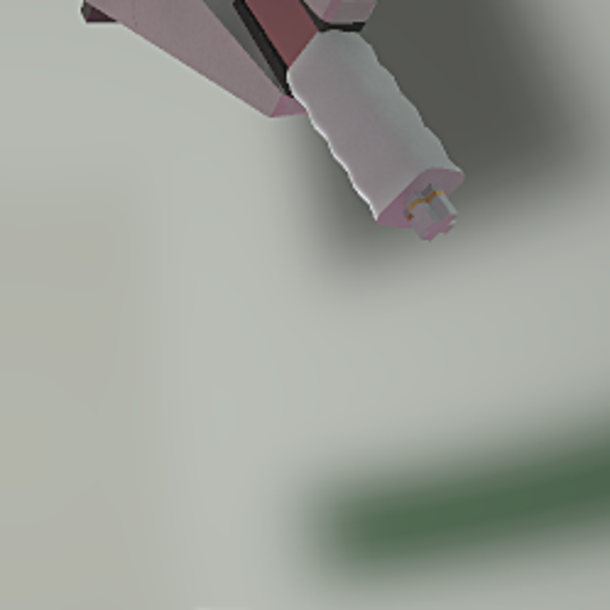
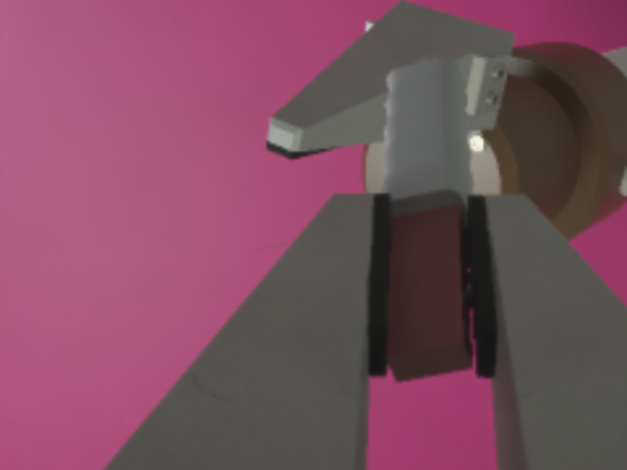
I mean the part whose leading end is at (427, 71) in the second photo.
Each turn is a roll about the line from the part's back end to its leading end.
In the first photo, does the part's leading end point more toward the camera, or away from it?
Toward

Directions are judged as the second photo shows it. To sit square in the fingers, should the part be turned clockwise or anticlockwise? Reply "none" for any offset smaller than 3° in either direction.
Clockwise
